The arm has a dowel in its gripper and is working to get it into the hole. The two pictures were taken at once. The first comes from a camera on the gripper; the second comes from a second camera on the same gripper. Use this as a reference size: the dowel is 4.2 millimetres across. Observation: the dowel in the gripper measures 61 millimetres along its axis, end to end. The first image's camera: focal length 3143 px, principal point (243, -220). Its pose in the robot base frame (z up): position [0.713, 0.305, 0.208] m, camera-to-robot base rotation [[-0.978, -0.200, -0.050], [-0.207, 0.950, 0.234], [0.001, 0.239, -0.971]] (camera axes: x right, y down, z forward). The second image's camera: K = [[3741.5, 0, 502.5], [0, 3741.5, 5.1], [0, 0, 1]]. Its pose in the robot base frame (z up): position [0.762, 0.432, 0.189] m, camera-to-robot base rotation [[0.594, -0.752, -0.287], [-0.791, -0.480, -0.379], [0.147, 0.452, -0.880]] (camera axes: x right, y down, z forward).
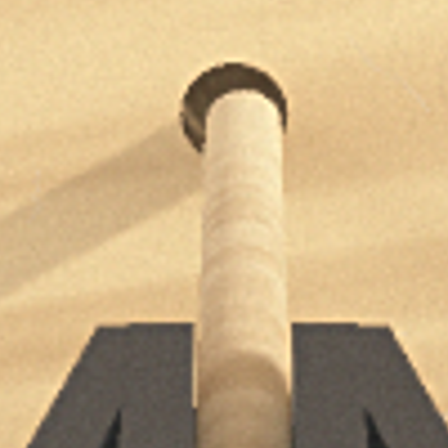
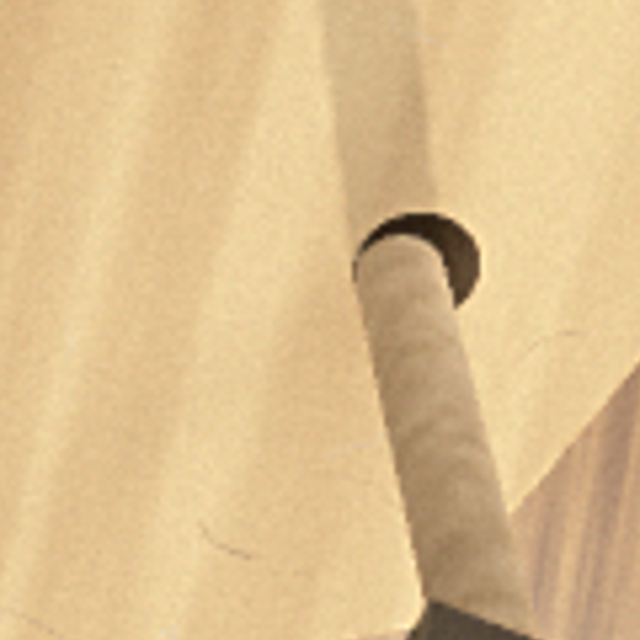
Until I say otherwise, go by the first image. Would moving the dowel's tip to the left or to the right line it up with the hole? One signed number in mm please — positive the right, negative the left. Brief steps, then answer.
Leading end at (243, 126), hole at (233, 113)
Gap along the axis ≈ 0.2 mm
Pushed straight in, it lands at (243, 125)
Its miss has a component of 9.3 px to the right
Scale that way ≈ 17.8 px/mm
Offset = 9.3 / 17.8 = 0.5 mm
Answer: -0.5

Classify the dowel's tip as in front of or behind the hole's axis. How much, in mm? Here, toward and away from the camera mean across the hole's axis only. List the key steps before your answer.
The first image: leading end at (243, 126), hole at (233, 113)
The second image: leading end at (398, 275), hole at (416, 268)
Let g be the gap along the axis, d the offset away from the first image's camera, and s the offset to the right in the first image
s ≈ 0.5 mm
In the first image it looks 0.7 mm out along the axis: 0.34 g + 0.94 d = 0.7
In the second image it looks 0.1 mm out along the axis: 0.53 g - 0.5 d + 0.68 s = 0.1
Solving: g = 0.2 mm, d = 0.7 mm
Answer: behind, 0.7 mm
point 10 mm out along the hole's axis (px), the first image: (233, 178)
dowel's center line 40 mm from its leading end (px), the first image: (243, 441)
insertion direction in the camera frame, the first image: [0.00, -0.24, 0.97]
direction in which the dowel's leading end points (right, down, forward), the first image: [0.00, -0.24, 0.97]
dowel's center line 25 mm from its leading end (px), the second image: (475, 592)
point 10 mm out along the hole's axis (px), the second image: (445, 385)
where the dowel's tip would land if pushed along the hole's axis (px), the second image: (398, 273)
